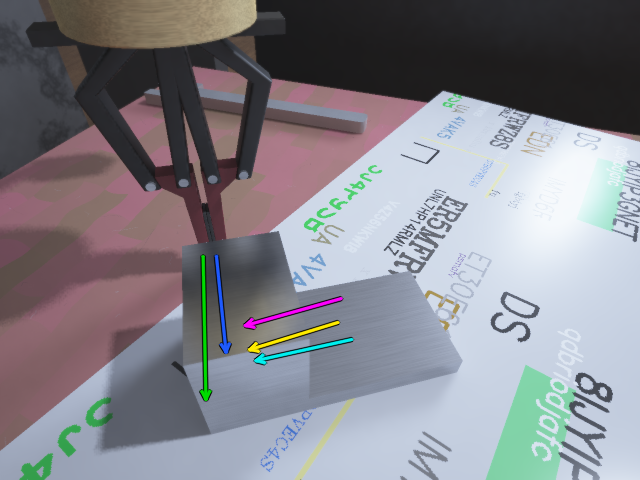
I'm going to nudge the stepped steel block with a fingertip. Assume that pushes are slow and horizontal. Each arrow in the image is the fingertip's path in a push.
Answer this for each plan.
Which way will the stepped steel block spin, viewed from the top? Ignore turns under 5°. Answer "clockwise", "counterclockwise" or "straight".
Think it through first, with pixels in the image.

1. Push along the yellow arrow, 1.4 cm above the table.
Center of mass: (278, 329)
Path: (338, 322) to (249, 349)
The line of the push goes through the center of mass.
That leaves almost no lever to turn it.
Answer: straight
